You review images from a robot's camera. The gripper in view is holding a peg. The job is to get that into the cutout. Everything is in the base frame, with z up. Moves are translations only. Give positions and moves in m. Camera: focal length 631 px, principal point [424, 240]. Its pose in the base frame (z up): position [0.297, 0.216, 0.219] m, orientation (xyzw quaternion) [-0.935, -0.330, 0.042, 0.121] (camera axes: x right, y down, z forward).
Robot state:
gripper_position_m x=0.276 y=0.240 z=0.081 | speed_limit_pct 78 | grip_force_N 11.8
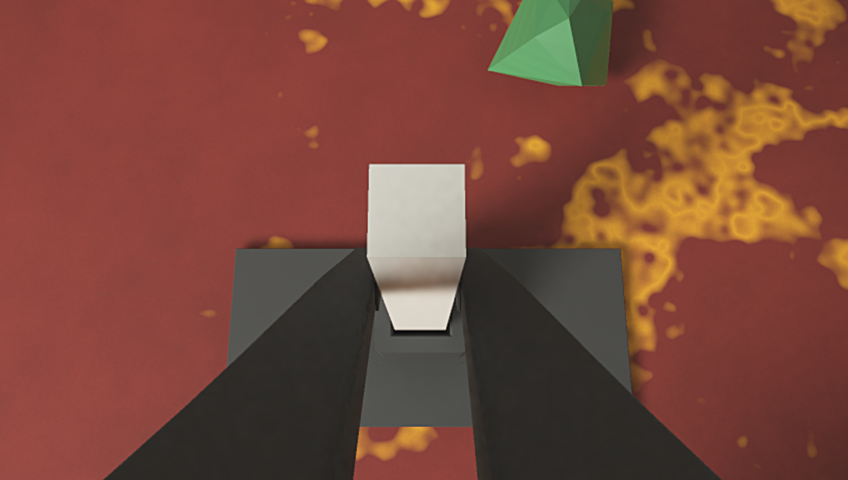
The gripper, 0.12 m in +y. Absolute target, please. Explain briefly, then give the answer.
Now at x=0.276 y=0.240 z=0.081
Move by x=0.000 y=0.120 z=0.000
x: 0.276 + 0.000 = 0.276
y: 0.240 + 0.120 = 0.360
z: 0.081 + 0.000 = 0.081
Final answer: x=0.276 y=0.360 z=0.081

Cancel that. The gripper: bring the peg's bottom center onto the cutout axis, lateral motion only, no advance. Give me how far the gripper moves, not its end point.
x=0.000 y=0.000 z=0.000
